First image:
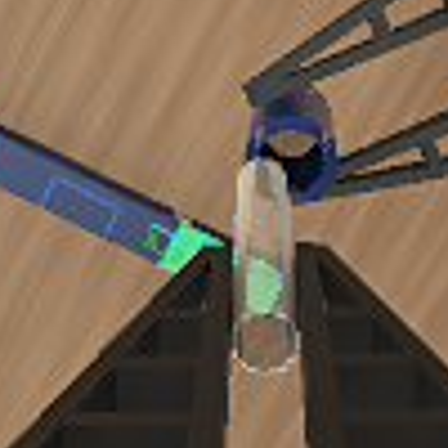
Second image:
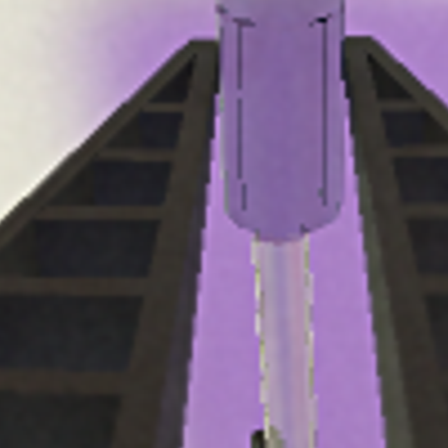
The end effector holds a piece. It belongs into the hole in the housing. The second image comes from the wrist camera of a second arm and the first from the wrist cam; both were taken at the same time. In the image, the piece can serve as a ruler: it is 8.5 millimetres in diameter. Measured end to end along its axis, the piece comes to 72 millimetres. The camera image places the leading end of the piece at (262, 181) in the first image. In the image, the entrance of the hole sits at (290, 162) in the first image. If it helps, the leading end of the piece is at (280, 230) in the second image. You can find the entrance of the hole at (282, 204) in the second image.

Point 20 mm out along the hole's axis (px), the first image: (289, 190)
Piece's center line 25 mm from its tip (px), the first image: (263, 225)
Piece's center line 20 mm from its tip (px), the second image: (285, 336)
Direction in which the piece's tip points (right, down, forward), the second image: [-0.06, -0.94, -0.33]
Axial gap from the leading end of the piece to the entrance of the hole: 7.9 mm
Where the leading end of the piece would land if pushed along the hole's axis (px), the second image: (279, 185)
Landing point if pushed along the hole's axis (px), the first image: (263, 170)
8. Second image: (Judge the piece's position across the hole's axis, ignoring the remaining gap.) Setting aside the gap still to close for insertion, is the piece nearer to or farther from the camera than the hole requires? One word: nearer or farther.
farther
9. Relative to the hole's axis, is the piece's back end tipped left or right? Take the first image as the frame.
Right
